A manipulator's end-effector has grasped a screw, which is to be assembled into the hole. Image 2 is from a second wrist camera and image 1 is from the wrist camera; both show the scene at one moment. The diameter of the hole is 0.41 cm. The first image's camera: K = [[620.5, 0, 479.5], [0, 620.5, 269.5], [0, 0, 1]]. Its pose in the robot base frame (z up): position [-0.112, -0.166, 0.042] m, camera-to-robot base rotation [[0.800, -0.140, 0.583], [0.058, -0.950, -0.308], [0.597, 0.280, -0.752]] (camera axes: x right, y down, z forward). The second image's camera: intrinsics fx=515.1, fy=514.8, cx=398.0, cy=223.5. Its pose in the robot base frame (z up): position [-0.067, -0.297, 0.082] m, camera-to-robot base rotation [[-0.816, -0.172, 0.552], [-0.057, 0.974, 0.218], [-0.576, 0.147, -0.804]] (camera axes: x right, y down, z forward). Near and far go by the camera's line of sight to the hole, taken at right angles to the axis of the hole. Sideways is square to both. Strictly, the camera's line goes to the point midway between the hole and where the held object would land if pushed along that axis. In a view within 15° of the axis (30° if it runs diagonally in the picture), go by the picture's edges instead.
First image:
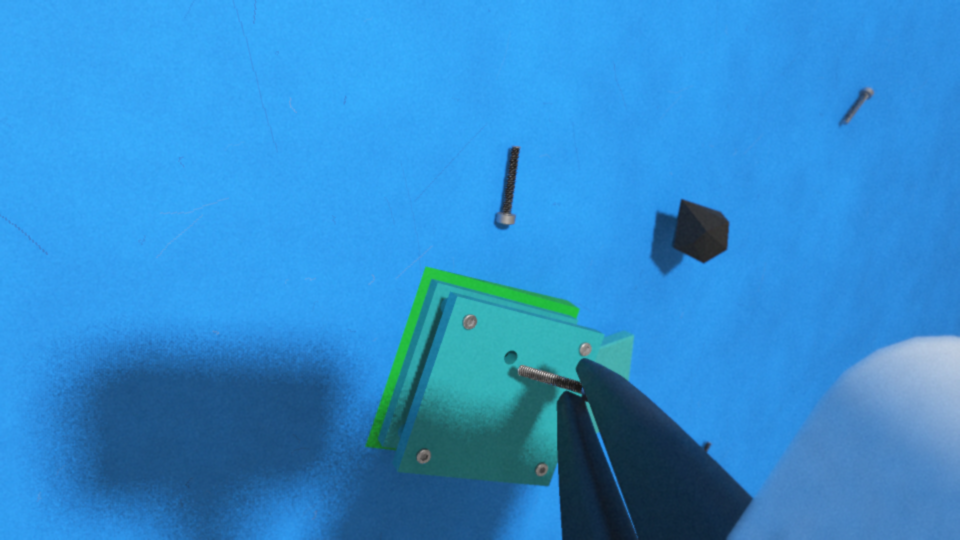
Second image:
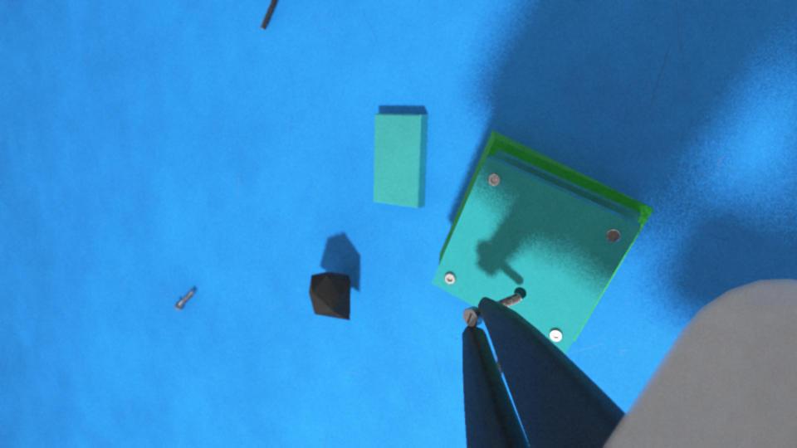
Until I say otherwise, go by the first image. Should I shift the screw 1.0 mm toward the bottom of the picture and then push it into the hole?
No. That move goes the wrong way. Tilt the screw's rear end 18° toward the bottom of the picture and 21° toward the viewer, pivoting on its tip. Shift the screw 1.0 mm toward the top of the picture. Then guide it straight in.

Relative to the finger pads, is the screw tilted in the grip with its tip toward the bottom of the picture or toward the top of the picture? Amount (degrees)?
down, 20°
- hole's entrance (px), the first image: (510, 357)
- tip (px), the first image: (520, 369)
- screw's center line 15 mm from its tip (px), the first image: (570, 384)
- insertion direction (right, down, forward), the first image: [-0.42, -0.23, 0.88]
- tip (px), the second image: (517, 297)
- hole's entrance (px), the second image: (520, 293)
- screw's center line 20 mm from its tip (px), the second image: (474, 315)
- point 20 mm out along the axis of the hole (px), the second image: (507, 317)
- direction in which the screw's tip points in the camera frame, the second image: [0.77, -0.18, 0.61]
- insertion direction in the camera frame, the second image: [0.40, -0.25, 0.88]
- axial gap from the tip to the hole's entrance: 6.4 mm
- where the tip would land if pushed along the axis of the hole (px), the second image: (521, 290)
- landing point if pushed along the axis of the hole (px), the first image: (509, 361)

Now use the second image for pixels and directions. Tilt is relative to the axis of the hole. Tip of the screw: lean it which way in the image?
Left

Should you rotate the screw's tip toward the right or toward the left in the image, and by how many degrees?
Toward the left, 25°
